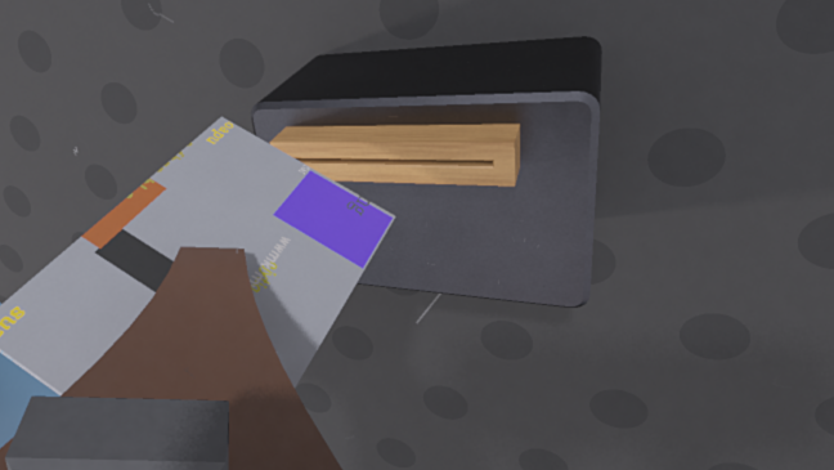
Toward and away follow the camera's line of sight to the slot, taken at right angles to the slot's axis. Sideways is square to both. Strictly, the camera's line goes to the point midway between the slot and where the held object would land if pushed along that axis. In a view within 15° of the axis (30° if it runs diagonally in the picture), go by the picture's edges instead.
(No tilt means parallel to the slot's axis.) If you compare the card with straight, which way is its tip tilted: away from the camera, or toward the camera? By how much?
Toward the camera, 7 degrees
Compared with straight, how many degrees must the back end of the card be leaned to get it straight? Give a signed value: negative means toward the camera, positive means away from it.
-7°
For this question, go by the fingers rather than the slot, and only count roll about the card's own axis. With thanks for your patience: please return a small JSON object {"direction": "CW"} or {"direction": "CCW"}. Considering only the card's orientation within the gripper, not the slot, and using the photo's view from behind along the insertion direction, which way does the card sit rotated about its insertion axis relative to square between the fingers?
{"direction": "CW"}
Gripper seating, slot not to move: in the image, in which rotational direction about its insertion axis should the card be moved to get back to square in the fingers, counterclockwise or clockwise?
Counterclockwise
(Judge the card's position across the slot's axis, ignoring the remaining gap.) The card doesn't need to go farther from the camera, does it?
No, it doesn't.
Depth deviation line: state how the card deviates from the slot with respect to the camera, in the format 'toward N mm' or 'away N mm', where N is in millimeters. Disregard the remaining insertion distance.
away 10.8 mm
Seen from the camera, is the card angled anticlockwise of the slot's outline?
No
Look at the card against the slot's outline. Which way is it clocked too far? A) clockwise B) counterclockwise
A
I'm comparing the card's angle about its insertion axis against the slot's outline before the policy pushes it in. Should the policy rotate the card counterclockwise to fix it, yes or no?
Yes.
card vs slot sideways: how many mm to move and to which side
15.6 mm, right
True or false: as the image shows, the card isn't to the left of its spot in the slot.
False
